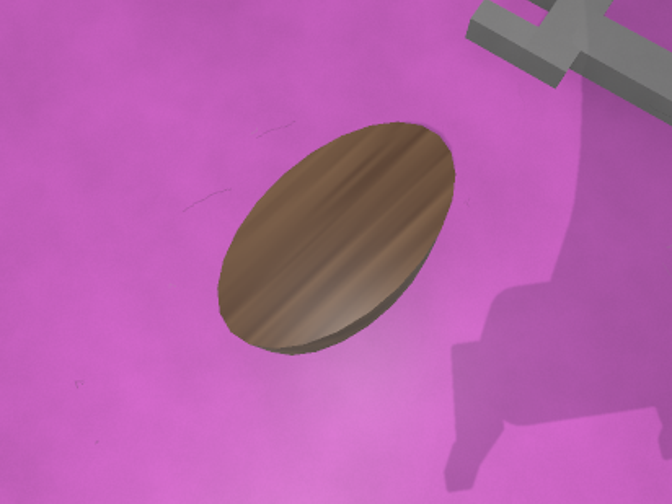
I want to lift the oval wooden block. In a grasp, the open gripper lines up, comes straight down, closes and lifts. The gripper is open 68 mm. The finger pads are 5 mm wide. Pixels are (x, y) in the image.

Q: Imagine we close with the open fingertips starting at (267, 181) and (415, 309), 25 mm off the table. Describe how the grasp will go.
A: It's held firmly, and lifts cleanly.
